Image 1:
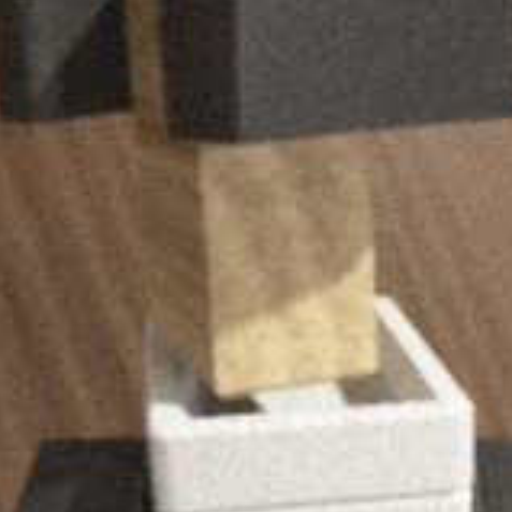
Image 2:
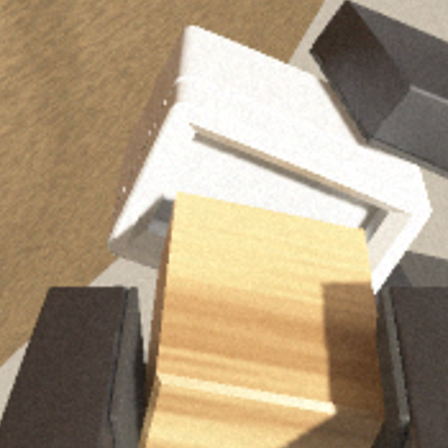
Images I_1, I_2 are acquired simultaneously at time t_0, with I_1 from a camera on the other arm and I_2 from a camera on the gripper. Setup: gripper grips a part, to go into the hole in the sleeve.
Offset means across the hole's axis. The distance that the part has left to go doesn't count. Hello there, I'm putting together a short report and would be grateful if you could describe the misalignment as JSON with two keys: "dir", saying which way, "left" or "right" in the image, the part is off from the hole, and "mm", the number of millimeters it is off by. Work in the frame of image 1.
{"dir": "left", "mm": 2.7}

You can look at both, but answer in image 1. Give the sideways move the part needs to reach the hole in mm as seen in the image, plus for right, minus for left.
+2.7 mm

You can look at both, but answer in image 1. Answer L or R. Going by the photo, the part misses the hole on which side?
L
